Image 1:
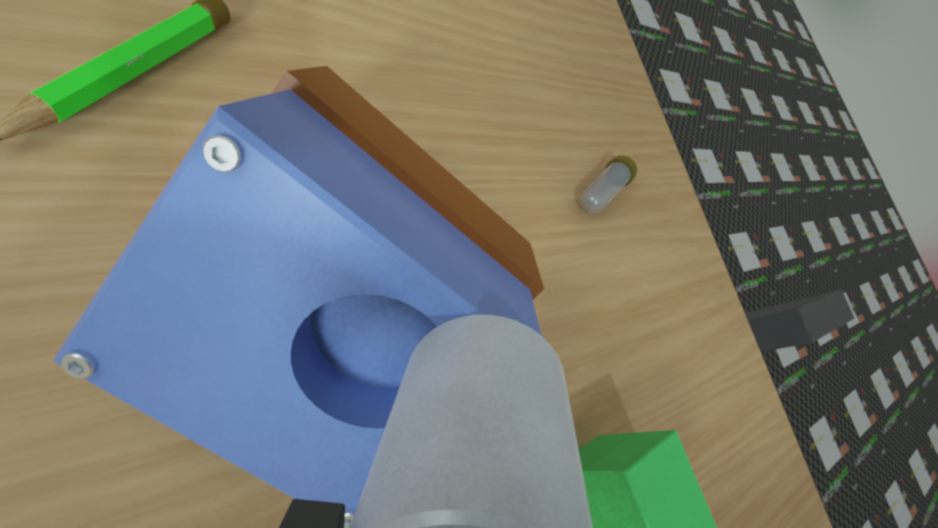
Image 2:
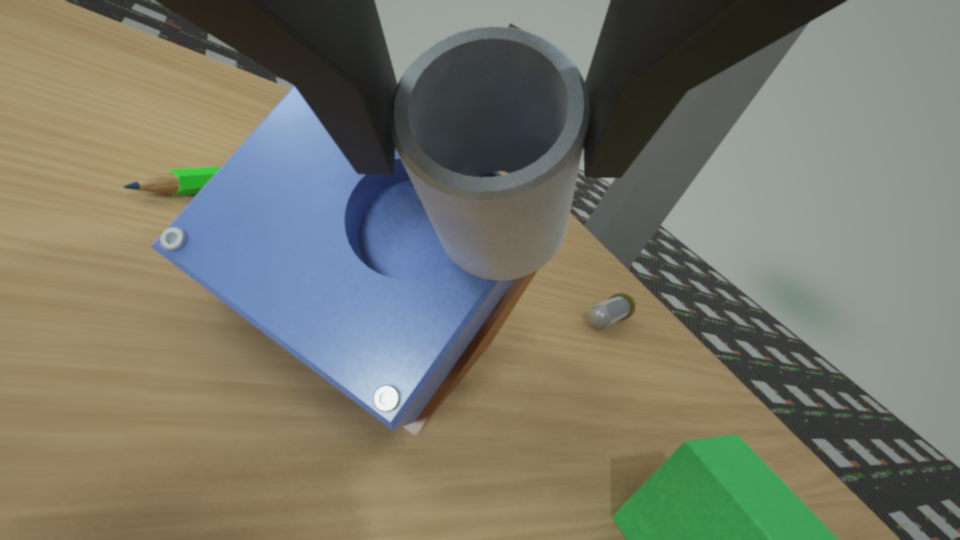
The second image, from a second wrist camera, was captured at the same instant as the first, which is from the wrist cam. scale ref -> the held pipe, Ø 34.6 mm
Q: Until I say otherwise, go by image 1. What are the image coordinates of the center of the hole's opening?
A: (371, 365)
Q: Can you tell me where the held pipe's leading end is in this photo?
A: (484, 386)
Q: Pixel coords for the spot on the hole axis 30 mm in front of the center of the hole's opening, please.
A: (337, 477)
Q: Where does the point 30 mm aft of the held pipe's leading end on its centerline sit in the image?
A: (475, 496)
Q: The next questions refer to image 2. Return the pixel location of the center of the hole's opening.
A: (409, 216)
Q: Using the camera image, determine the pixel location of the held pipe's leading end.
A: (501, 217)
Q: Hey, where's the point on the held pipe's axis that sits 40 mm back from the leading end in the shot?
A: (491, 134)
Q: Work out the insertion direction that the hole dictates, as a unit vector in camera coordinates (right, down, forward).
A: [0.01, 0.25, 0.97]
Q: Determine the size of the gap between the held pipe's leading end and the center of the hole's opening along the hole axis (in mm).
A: 1.8 mm
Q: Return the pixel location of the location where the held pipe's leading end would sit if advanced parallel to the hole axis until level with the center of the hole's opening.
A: (501, 219)
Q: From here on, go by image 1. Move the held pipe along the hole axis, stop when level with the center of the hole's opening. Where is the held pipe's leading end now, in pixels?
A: (484, 381)
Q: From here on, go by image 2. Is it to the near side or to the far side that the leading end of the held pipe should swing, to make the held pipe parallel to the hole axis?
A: Far side
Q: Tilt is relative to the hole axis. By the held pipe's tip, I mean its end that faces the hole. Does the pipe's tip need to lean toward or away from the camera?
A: It needs to lean away from the camera.
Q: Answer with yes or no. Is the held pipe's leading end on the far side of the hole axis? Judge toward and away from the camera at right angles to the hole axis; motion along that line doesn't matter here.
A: No
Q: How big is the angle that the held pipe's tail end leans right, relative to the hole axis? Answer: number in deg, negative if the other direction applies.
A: -4
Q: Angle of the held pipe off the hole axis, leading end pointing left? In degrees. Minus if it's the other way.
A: -4
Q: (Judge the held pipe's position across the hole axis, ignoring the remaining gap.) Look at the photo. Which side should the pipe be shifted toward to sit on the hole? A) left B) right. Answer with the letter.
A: A
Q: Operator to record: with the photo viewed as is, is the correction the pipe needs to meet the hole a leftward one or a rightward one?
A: Leftward
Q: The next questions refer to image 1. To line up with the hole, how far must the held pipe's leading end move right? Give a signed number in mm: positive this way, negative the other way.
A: -24.8
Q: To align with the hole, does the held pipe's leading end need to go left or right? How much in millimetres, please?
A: Left, 24.8 mm
